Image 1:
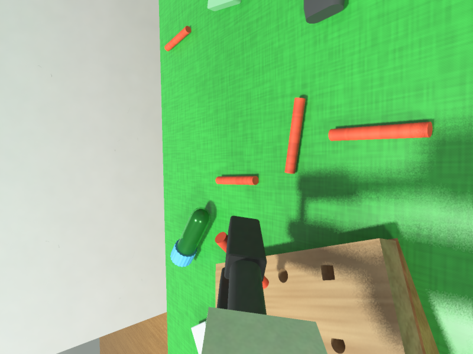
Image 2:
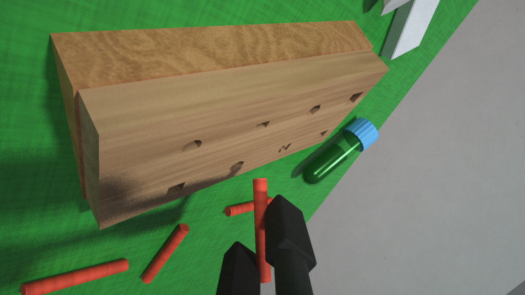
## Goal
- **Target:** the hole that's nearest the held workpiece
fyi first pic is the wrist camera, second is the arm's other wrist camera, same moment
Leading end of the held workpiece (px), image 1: (263, 283)
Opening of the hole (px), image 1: (283, 275)
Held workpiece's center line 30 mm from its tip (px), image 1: (232, 249)
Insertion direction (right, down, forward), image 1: [0.80, 0.20, 0.56]
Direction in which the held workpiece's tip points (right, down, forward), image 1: [0.51, 0.69, 0.51]
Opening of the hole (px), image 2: (236, 166)
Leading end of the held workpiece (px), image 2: (259, 178)
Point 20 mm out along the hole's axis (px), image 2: (262, 207)
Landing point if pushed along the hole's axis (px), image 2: (247, 158)
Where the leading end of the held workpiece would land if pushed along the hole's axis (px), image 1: (278, 283)
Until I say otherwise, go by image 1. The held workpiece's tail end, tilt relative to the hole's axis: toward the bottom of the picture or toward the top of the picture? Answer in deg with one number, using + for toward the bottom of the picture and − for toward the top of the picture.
-28
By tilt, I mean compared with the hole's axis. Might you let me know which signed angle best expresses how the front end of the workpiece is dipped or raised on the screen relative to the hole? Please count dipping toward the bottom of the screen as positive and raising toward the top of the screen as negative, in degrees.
+28°
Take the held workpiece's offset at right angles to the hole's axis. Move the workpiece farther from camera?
No
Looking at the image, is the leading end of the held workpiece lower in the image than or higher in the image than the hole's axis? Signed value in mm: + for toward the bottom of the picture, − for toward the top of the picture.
3.7
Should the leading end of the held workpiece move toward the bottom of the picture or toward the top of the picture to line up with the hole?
Up
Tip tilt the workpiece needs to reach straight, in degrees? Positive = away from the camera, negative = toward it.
-18°
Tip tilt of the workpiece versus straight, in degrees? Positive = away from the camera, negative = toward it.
+18°
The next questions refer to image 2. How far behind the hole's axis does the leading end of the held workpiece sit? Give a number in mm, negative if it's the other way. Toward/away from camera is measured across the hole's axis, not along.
-0.8
